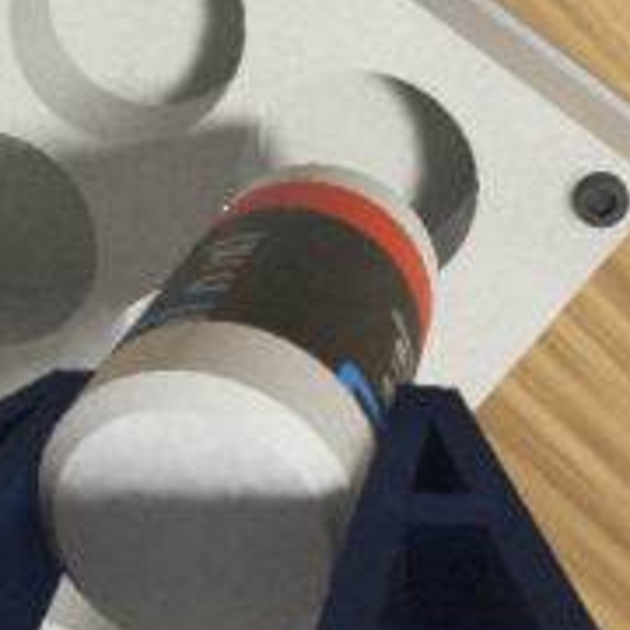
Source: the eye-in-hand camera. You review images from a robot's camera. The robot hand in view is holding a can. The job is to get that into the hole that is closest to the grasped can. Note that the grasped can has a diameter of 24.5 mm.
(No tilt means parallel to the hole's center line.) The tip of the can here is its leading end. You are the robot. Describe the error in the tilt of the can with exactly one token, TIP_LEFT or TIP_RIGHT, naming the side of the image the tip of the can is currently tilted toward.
TIP_RIGHT

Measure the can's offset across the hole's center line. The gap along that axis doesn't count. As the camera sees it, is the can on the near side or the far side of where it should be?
the far side

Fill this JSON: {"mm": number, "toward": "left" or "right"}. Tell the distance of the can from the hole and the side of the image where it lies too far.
{"mm": 1, "toward": "left"}

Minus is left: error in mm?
-1 mm
